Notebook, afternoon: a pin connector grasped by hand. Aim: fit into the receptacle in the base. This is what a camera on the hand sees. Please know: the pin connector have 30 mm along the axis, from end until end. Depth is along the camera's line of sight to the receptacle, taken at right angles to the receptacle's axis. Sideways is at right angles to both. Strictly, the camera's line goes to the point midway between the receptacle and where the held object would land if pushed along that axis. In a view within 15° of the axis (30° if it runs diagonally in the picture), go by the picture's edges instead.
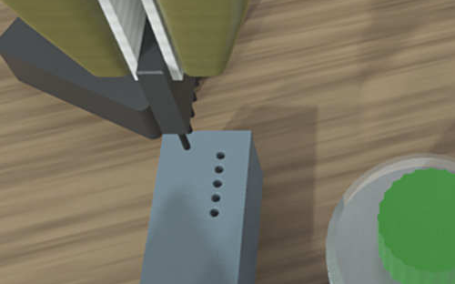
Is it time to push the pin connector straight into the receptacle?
Yes. It's lined up and straight, so guide it straight in.
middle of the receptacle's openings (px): (217, 183)
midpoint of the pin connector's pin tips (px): (191, 114)
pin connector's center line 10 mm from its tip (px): (181, 88)
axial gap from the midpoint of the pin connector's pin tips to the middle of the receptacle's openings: 3.11 cm
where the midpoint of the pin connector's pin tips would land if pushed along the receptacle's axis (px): (217, 183)
